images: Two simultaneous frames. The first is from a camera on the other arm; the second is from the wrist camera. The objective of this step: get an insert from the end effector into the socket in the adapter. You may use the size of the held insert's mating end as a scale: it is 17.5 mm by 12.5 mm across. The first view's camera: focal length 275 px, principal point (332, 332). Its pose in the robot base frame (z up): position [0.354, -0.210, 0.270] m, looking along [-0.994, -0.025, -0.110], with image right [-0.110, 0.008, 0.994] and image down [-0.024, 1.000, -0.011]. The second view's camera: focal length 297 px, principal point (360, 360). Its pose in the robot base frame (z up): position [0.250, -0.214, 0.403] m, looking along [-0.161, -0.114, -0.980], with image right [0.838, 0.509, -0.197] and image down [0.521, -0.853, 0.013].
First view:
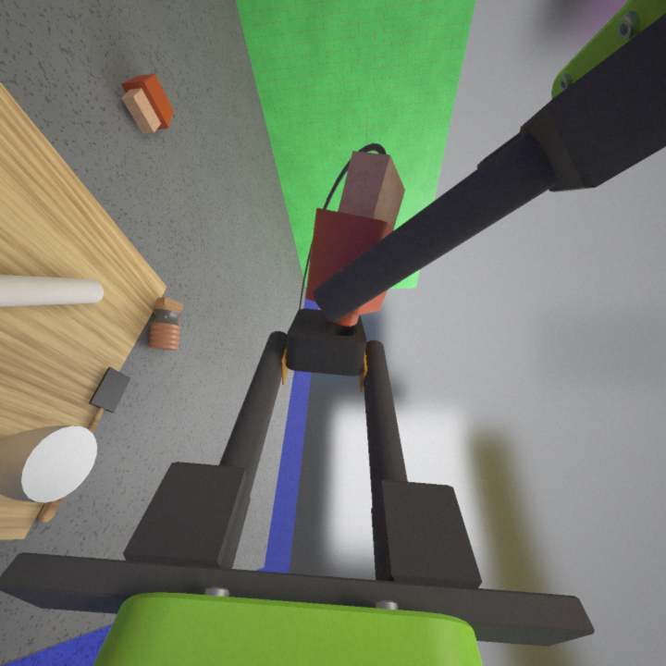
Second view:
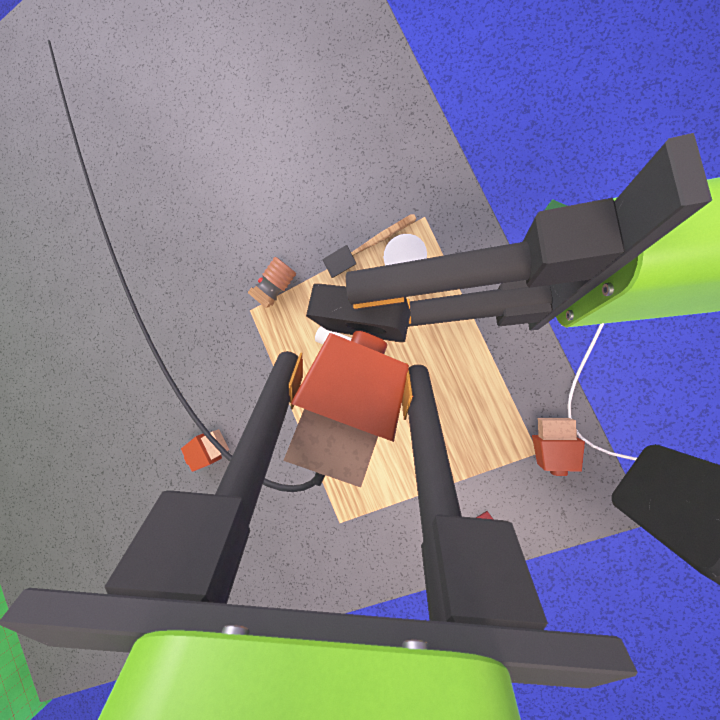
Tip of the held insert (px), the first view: (341, 321)
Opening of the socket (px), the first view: (340, 328)
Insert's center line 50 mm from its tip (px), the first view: (371, 210)
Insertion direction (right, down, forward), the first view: [-0.10, 0.93, 0.35]
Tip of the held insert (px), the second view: (370, 338)
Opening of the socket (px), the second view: (365, 328)
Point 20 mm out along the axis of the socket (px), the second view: (357, 368)
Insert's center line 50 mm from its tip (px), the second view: (333, 438)
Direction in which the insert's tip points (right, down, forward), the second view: [0.34, -0.92, 0.21]
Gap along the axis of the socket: 4.6 mm
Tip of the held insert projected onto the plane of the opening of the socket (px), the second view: (372, 329)
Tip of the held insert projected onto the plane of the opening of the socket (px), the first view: (340, 330)
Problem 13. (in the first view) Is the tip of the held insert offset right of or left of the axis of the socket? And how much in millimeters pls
0.0 mm
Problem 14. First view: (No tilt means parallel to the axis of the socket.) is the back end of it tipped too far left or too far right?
right
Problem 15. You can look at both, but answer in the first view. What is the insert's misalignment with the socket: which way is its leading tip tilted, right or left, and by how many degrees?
Left, 9 degrees
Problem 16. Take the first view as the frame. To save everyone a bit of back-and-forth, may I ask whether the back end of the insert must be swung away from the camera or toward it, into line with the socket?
Toward
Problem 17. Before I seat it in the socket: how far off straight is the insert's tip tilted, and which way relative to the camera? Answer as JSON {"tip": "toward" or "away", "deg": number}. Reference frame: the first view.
{"tip": "toward", "deg": 7}
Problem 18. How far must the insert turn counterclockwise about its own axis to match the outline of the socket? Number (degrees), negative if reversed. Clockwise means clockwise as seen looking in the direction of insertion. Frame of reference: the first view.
24
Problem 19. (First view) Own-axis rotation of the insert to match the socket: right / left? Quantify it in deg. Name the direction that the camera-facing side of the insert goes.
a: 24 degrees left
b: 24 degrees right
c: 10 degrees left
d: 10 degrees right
b
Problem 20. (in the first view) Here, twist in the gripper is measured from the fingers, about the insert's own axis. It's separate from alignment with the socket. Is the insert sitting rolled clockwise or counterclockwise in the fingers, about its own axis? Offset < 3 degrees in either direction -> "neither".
Clockwise
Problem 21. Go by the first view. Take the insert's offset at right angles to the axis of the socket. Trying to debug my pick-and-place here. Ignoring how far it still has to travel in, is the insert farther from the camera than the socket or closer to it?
Closer
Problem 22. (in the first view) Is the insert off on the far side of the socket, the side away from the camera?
No
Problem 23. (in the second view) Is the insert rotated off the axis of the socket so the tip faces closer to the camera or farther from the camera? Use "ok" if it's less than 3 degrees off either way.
Farther
